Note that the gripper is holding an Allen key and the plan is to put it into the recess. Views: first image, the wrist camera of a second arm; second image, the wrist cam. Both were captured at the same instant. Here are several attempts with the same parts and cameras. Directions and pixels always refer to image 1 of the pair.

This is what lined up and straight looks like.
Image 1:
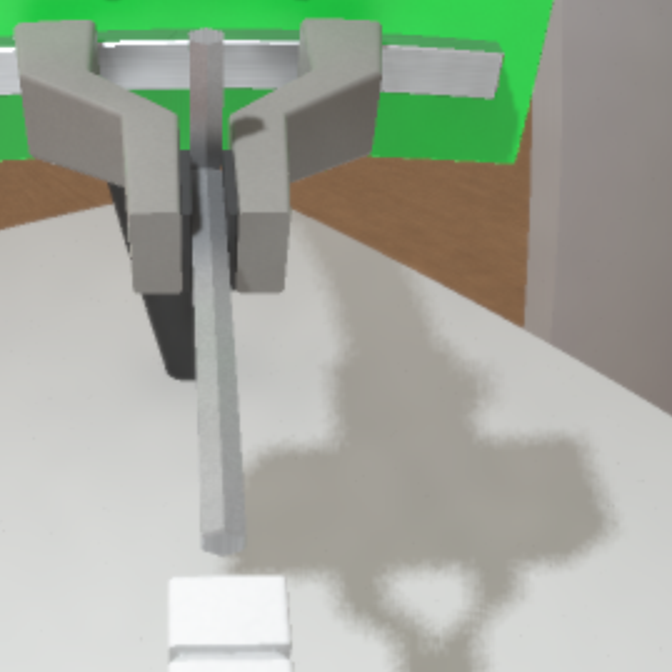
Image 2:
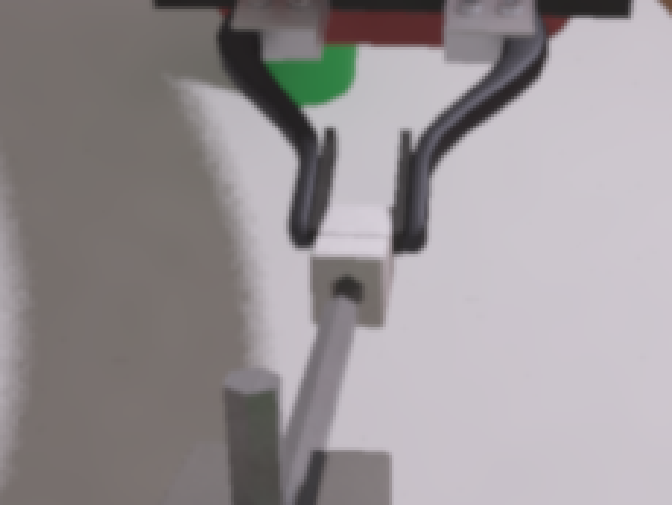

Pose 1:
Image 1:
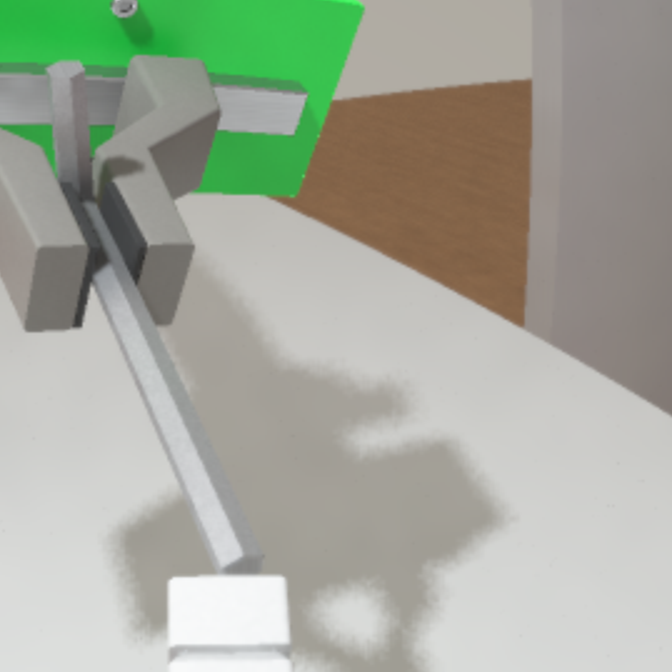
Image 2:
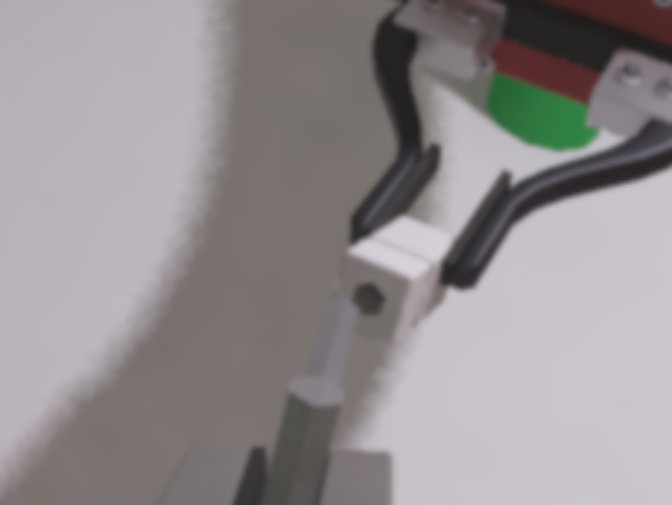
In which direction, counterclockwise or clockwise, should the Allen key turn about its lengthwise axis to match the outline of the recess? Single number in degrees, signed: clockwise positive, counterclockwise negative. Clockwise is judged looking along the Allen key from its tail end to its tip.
0

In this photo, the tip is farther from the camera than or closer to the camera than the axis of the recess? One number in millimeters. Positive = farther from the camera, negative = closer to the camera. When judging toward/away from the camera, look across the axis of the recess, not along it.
1
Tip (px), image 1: (243, 571)

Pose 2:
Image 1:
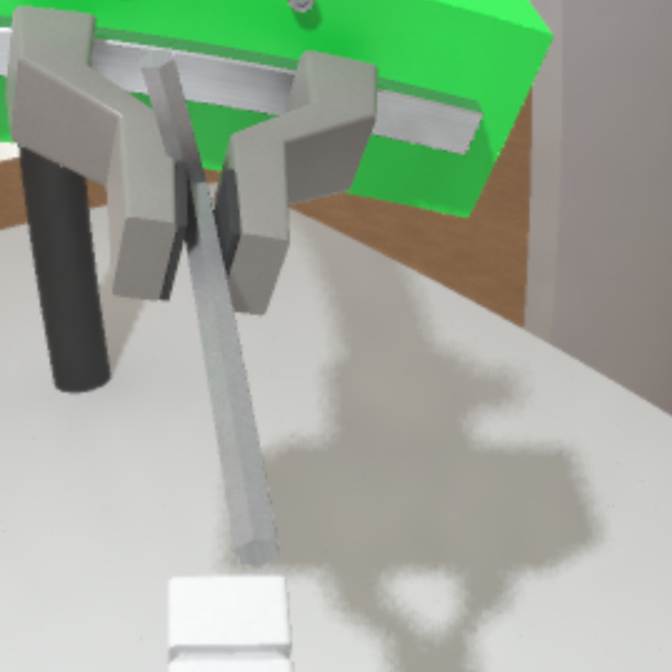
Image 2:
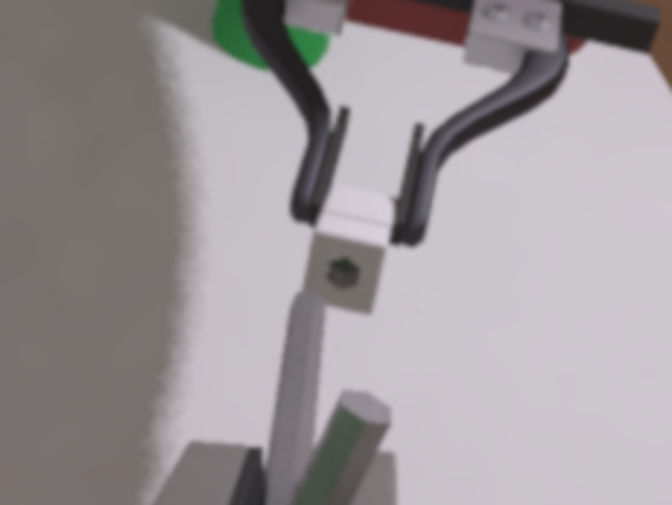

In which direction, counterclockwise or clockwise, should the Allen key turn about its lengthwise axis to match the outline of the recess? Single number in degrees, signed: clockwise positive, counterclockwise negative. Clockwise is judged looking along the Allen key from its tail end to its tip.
-12

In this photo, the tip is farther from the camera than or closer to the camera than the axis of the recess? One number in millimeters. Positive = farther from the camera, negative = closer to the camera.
3
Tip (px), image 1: (257, 555)

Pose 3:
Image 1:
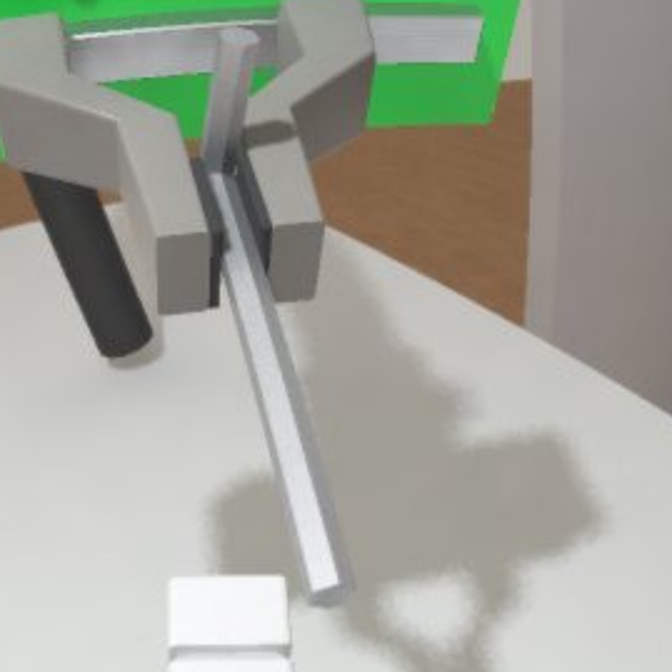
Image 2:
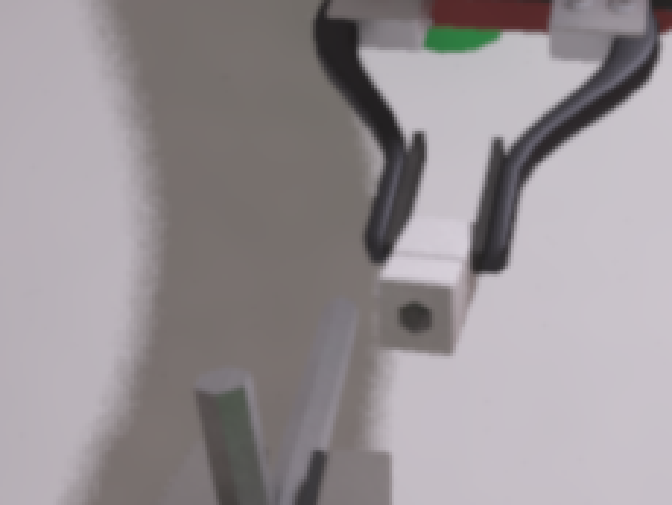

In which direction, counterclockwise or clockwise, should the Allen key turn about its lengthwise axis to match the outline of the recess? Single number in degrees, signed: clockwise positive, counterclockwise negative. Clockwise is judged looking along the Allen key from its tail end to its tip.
7
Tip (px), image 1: (332, 598)

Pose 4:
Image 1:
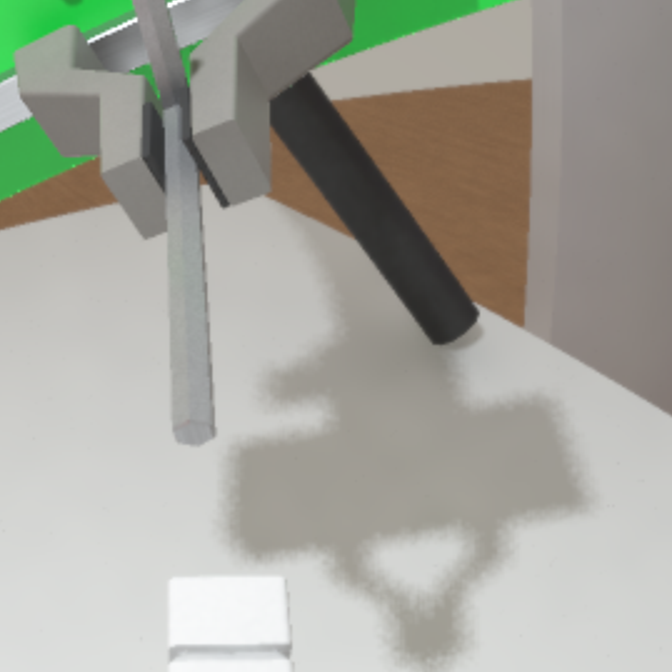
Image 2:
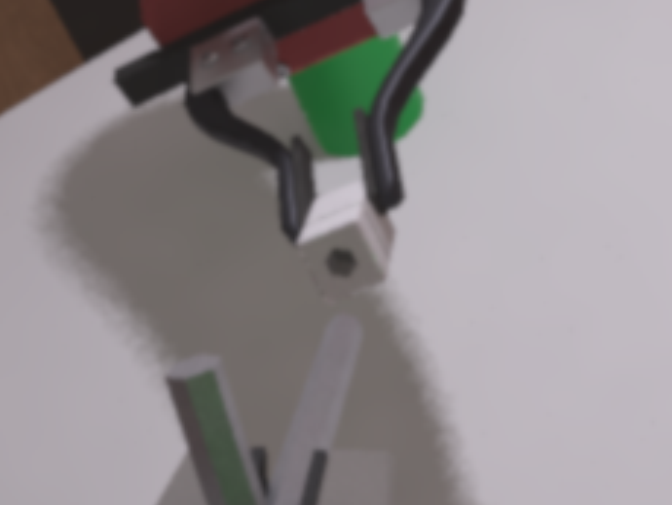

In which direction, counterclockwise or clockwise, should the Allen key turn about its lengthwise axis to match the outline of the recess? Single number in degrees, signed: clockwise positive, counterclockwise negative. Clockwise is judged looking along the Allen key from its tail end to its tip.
-12

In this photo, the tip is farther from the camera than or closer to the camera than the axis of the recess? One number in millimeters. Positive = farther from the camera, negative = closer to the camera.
2
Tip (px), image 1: (194, 435)
